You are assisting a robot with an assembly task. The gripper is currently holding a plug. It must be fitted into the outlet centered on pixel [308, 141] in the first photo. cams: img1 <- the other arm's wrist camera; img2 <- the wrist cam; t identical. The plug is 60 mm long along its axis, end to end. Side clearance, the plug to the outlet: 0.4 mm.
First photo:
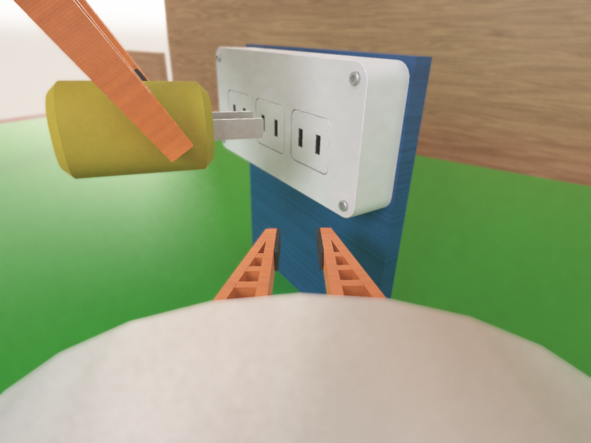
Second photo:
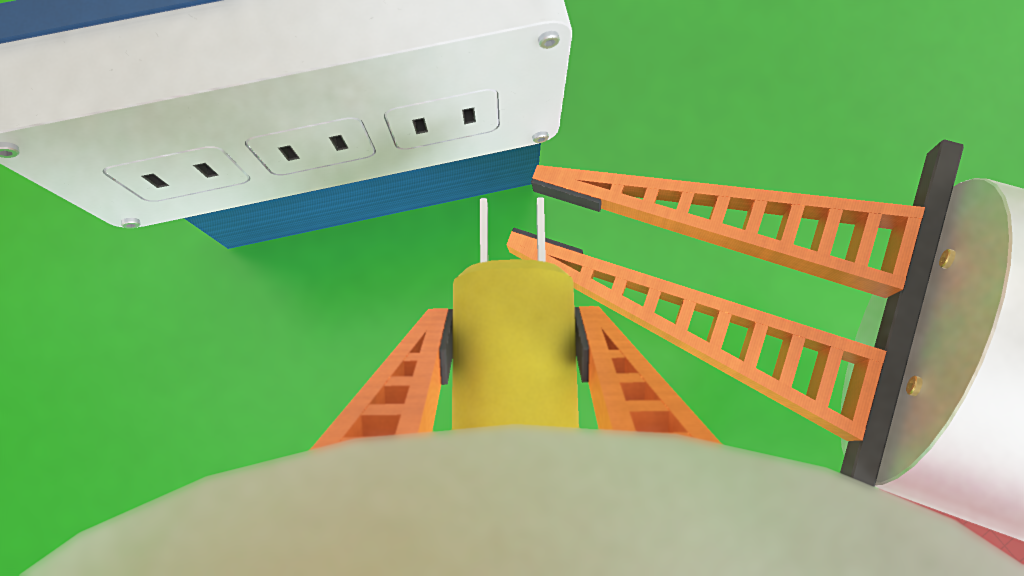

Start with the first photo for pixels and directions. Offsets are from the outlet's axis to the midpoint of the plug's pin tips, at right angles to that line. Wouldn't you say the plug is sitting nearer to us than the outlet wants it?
Yes

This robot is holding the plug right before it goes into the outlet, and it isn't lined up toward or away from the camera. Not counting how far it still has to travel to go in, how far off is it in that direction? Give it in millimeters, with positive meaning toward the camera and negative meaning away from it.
+14 mm

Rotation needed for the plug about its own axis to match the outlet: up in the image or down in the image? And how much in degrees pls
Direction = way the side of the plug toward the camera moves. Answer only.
0°

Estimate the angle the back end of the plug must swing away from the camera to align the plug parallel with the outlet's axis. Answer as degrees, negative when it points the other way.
-11

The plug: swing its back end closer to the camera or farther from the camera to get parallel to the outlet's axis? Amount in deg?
11° closer
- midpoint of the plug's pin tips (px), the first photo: (258, 123)
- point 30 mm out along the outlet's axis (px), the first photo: (244, 150)
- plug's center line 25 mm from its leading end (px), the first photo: (182, 126)
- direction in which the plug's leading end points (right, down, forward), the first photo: [0.93, -0.12, 0.35]
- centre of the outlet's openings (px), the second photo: (444, 121)
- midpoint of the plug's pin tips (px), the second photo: (512, 202)
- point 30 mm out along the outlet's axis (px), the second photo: (468, 230)
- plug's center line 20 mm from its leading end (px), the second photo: (513, 287)
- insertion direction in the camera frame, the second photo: [-0.22, -0.95, 0.23]
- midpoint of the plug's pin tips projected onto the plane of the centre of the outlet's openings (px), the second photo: (484, 87)
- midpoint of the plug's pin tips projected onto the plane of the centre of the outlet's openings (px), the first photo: (326, 116)

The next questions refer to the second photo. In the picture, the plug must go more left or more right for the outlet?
More left

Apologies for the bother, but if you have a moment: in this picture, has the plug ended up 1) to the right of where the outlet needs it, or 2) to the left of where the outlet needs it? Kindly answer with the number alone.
1
